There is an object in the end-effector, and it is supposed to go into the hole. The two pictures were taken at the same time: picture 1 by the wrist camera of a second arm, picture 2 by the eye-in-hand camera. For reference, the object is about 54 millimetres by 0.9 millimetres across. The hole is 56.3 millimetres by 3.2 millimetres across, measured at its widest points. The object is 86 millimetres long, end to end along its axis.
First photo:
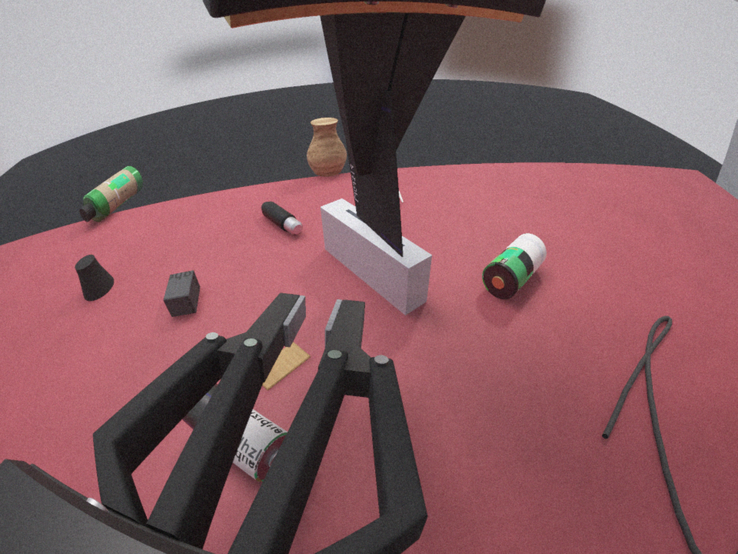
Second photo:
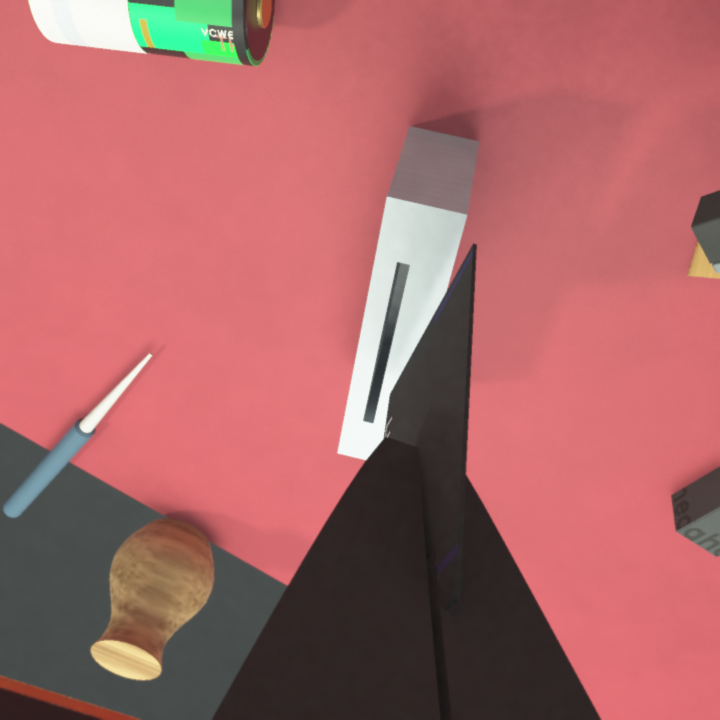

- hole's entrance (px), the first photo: (372, 226)
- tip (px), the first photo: (377, 234)
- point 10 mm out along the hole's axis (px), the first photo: (372, 212)
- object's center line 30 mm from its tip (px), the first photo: (372, 188)
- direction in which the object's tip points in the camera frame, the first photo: [0.10, 0.76, 0.64]
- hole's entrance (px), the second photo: (384, 350)
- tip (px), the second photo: (429, 325)
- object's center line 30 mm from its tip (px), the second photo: (419, 419)
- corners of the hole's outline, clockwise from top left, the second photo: (397, 261), (410, 264), (373, 423), (362, 421)
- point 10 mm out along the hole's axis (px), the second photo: (377, 375)
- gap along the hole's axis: 6.4 mm
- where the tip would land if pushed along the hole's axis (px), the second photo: (432, 310)
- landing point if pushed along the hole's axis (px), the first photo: (377, 243)
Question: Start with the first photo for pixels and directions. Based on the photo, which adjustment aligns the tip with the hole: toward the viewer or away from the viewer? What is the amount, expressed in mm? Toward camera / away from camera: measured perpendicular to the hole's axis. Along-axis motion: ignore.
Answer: away, 18.7 mm
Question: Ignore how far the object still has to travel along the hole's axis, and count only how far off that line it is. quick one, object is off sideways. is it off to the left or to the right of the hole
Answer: to the right
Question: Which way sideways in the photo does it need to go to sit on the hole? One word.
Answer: left
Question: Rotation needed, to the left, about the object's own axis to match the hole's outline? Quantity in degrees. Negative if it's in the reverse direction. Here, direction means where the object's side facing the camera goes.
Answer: -11
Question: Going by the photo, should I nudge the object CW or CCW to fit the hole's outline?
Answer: Nudge it 11° CCW.
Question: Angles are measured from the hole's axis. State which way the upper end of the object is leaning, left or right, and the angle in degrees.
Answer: Left, 5 degrees
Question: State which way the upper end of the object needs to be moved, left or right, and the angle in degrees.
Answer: Right, 5 degrees
